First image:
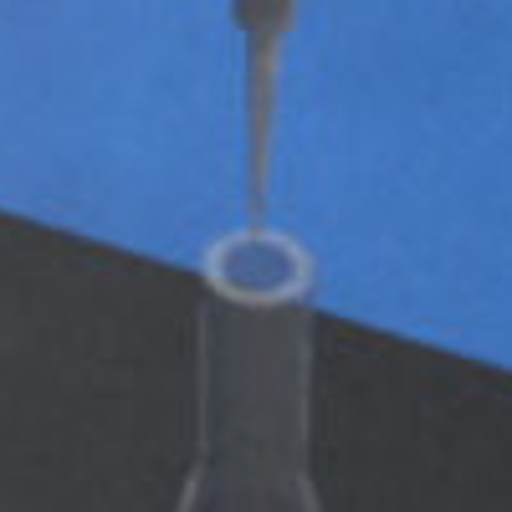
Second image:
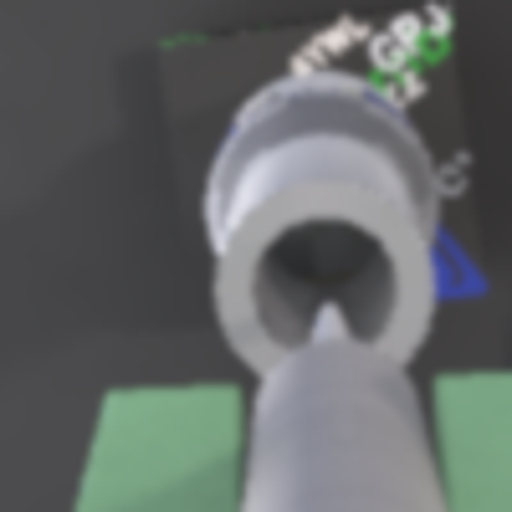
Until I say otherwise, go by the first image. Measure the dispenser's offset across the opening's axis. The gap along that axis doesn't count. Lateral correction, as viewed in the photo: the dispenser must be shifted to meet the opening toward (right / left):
Right

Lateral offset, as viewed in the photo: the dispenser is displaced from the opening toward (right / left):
Left
